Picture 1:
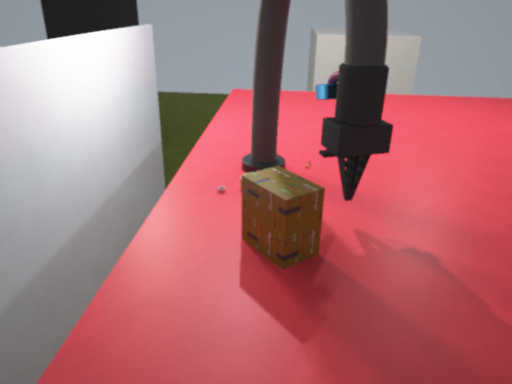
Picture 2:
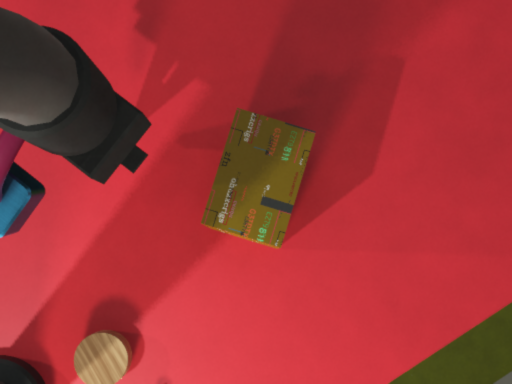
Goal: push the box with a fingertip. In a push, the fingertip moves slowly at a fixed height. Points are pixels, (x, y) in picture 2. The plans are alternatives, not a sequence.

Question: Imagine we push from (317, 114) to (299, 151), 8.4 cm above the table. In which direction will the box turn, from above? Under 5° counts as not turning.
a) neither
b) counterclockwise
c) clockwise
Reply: c

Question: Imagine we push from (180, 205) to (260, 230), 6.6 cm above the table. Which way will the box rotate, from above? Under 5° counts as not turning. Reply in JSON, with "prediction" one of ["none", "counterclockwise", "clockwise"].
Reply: {"prediction": "counterclockwise"}
